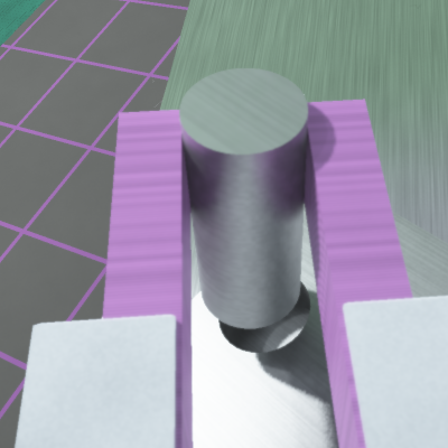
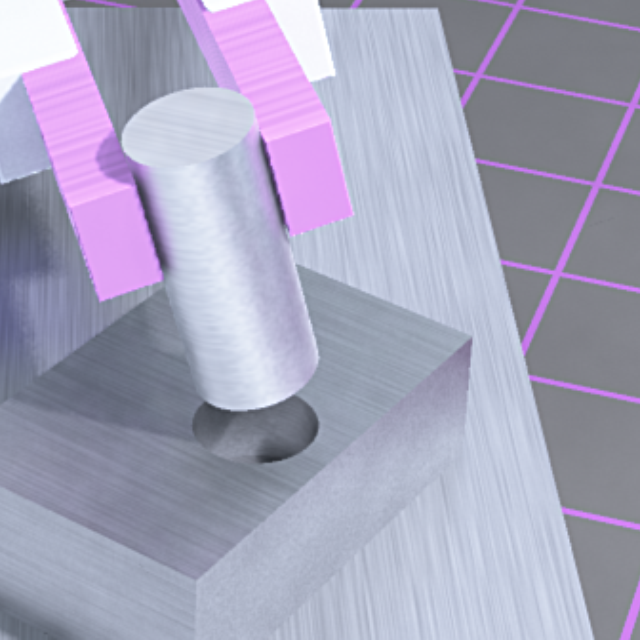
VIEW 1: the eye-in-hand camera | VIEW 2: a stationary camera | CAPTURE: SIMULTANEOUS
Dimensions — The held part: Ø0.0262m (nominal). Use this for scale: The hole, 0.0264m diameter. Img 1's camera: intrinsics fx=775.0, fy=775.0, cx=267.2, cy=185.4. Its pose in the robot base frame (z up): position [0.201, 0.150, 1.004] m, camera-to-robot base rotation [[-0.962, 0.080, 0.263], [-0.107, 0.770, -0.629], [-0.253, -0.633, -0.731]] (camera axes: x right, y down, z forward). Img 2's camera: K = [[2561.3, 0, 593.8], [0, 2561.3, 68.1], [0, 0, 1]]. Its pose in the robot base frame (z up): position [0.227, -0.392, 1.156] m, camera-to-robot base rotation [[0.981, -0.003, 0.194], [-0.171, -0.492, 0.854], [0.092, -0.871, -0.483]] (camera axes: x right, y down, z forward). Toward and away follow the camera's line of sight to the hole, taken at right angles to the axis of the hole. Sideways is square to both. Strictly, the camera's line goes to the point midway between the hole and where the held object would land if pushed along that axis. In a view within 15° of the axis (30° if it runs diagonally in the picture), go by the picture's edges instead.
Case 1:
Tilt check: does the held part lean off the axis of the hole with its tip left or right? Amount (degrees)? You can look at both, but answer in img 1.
14° left
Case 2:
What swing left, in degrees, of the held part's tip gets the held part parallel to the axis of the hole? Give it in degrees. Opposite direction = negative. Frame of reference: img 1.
-14
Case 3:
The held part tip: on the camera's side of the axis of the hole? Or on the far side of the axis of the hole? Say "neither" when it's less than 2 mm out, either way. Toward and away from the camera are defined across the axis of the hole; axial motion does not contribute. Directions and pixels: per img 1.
neither
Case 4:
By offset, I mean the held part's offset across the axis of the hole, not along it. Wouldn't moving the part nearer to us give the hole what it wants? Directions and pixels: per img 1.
No
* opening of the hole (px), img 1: (263, 309)
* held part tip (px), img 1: (250, 285)
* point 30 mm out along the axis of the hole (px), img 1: (232, 247)
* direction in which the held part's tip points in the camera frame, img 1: [0.01, 0.68, 0.74]
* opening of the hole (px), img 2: (255, 424)
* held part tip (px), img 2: (256, 367)
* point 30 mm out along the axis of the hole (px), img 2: (259, 306)
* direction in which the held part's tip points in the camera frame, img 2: [0.14, 0.82, 0.56]
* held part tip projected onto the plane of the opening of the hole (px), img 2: (254, 421)
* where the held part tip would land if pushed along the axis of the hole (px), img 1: (264, 313)
